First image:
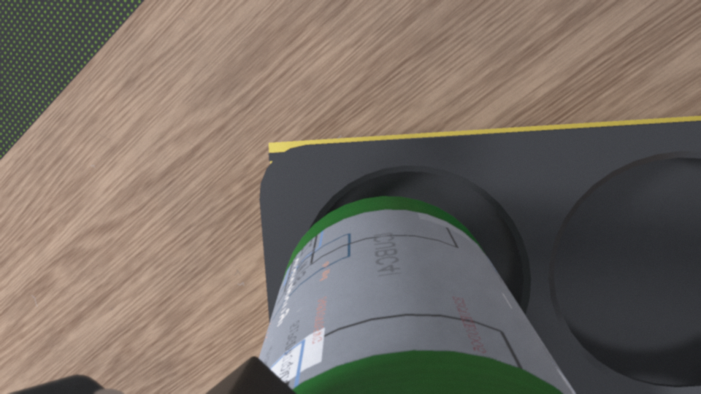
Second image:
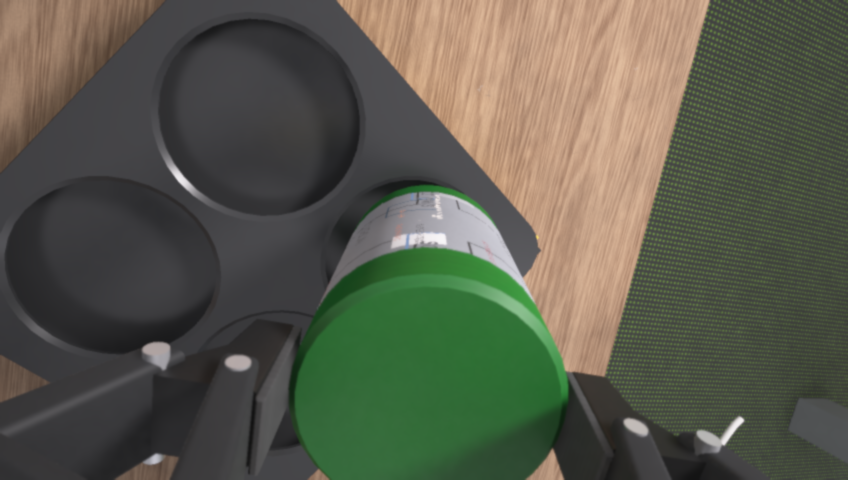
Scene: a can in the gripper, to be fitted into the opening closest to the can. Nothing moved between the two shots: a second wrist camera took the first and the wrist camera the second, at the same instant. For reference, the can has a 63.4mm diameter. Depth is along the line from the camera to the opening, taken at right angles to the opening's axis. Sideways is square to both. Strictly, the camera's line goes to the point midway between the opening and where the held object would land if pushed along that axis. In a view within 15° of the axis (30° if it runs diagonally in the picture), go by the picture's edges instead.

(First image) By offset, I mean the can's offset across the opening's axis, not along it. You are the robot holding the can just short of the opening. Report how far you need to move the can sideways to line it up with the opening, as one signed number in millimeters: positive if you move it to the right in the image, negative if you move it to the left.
+6.4 mm
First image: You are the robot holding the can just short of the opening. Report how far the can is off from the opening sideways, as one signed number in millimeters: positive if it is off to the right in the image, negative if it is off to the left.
-6.4 mm
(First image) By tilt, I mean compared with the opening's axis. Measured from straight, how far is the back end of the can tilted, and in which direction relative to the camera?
7.7°, away from the camera
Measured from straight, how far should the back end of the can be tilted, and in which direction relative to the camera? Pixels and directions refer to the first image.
7.7°, toward the camera
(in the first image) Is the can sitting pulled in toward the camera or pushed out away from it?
Pushed out away from the camera, 2.4 mm.
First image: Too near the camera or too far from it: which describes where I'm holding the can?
Too far from it.
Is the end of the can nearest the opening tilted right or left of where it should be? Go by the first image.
left
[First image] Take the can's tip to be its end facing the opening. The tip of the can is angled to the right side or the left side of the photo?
It is angled to the left side.
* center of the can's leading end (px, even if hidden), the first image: [386, 292]
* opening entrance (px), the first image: [410, 280]
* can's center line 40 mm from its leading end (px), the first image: [397, 372]
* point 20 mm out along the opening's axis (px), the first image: [407, 299]
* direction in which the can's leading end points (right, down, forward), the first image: [0.00, -0.28, 0.96]
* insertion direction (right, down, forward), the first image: [0.16, -0.11, 0.98]
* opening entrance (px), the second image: [409, 261]
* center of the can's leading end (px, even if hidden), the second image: [426, 259]
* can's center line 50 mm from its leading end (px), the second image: [426, 313]
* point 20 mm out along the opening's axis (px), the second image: [419, 279]
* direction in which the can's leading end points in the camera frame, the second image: [0.00, -0.30, 0.95]
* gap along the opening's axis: 11.8 mm
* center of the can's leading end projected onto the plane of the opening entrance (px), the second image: [419, 250]
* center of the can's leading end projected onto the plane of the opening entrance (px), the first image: [390, 282]
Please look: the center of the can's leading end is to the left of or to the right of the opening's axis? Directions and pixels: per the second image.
right
